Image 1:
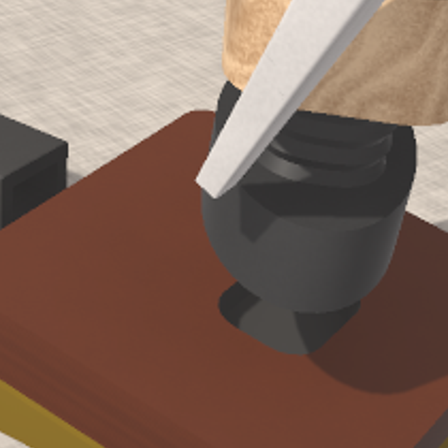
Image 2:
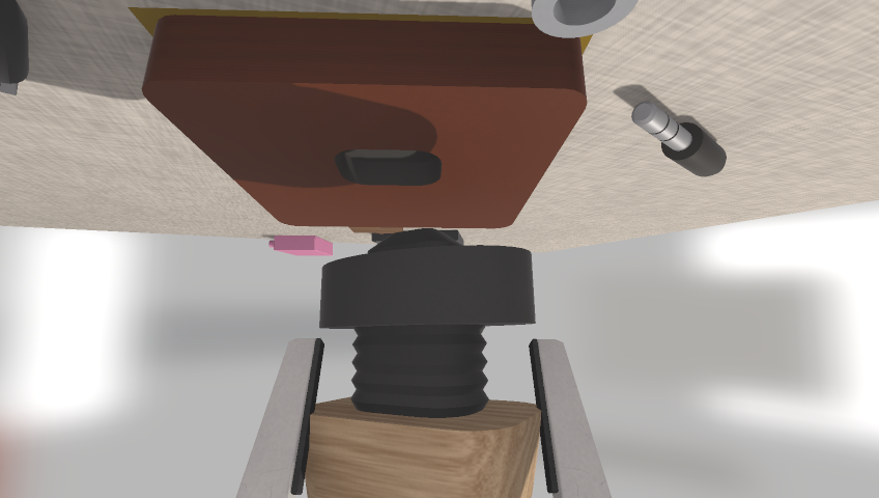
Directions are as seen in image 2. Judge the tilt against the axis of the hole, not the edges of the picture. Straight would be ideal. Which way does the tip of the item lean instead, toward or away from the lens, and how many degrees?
Toward the lens, 3°
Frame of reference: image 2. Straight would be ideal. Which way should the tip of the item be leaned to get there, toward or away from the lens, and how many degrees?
Away from the lens, 3°
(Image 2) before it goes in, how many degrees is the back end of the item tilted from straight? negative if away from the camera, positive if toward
-3°
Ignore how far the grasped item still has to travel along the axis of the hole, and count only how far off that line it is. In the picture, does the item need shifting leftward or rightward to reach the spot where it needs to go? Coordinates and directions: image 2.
It needs shifting leftward.
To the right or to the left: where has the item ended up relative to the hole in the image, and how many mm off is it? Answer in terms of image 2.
To the right, 8.0 mm
